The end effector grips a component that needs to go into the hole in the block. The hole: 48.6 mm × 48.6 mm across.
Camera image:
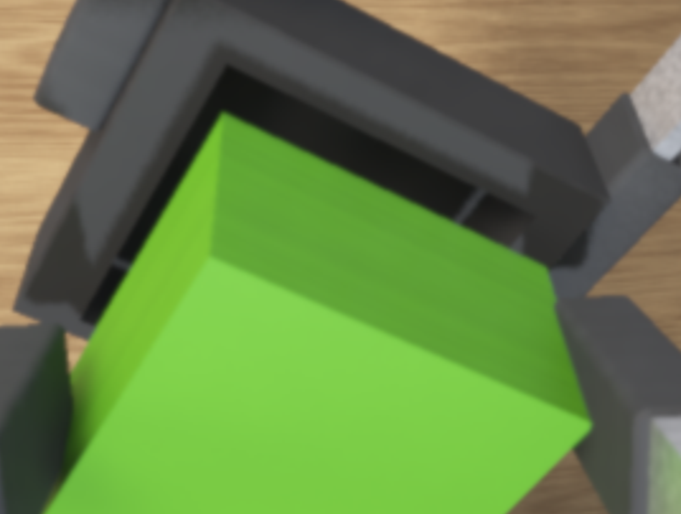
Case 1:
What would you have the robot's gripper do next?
It's lined up and straight, so slide it straight in.
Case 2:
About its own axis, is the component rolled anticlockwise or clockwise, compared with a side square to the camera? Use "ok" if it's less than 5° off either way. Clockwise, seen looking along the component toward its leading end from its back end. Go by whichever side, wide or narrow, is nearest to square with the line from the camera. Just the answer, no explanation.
clockwise
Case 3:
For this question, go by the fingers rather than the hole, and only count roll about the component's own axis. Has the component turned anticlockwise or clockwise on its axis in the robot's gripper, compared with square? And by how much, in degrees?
clockwise, 32°
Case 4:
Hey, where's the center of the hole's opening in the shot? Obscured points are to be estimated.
[299, 270]
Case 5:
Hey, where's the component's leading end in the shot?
[299, 321]
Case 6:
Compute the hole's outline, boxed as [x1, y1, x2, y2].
[79, 63, 536, 433]
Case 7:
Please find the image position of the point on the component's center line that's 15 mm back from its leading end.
[300, 398]
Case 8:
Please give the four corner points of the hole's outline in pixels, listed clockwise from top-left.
[226, 63], [536, 216], [356, 433], [79, 320]
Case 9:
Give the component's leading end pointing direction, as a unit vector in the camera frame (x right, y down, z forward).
[0.00, -0.59, 0.81]
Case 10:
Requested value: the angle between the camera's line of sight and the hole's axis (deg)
37°
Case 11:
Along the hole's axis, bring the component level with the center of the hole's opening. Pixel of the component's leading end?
[299, 270]
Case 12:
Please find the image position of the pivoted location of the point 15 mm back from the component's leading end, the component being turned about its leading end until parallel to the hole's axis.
[300, 398]
